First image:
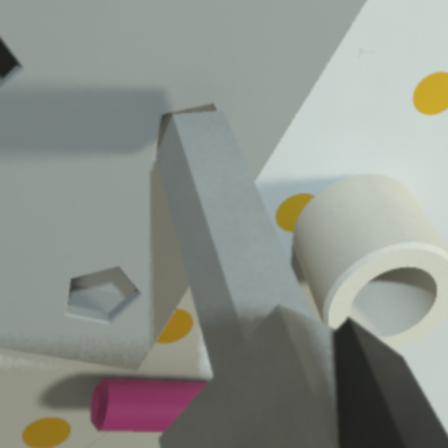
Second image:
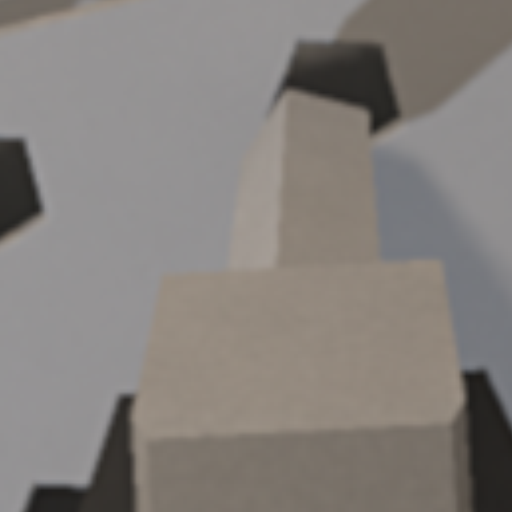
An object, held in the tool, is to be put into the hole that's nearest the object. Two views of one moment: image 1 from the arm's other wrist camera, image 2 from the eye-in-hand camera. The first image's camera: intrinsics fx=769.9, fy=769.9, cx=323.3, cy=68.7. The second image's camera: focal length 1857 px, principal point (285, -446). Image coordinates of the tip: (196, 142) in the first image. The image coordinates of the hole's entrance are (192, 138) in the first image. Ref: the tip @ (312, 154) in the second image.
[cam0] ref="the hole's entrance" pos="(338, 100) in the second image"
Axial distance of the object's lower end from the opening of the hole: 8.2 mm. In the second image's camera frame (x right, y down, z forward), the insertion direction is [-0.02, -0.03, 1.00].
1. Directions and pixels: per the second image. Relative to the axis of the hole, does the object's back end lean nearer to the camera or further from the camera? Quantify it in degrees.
nearer, 1°
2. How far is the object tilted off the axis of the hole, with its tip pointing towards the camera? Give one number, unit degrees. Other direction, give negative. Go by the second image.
-1
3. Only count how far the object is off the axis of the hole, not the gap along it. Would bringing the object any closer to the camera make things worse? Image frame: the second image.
No
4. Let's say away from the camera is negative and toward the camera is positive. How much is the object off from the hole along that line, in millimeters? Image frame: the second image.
-2.9 mm
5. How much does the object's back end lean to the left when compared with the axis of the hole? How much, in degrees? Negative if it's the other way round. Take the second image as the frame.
2
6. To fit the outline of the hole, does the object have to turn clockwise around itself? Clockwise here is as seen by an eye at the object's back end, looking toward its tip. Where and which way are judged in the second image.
no
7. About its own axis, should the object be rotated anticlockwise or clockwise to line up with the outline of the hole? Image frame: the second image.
anticlockwise
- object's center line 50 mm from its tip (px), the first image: (271, 351)
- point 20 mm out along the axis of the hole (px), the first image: (209, 202)
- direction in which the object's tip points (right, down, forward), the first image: [-0.32, -0.45, 0.83]
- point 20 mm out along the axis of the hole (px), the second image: (347, 163)
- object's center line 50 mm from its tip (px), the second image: (310, 362)
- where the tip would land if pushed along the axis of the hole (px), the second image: (310, 129)
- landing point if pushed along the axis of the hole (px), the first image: (190, 118)
